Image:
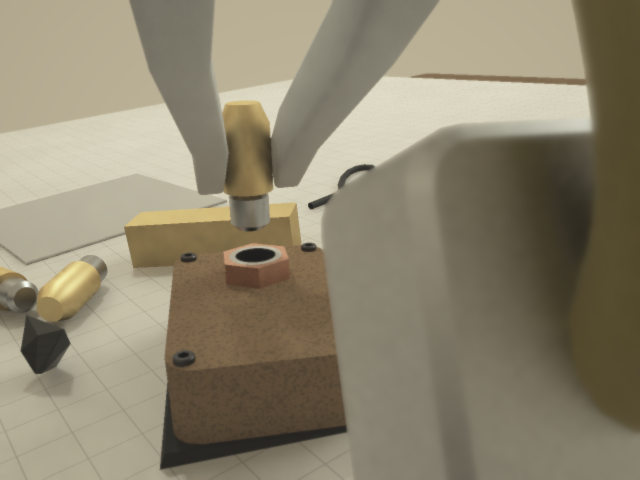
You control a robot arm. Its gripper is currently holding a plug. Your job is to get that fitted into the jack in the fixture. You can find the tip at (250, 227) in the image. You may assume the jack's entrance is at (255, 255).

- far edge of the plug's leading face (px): (250, 222)
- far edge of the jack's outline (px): (255, 248)
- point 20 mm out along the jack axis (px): (252, 201)
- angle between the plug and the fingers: 53.0°
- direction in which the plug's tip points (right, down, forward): [0.02, 0.94, 0.35]
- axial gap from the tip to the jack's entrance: 9 mm
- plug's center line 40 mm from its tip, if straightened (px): (243, 115)
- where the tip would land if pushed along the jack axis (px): (252, 249)

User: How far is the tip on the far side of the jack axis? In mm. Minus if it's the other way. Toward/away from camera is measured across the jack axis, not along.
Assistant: 6
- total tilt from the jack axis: 0.0°
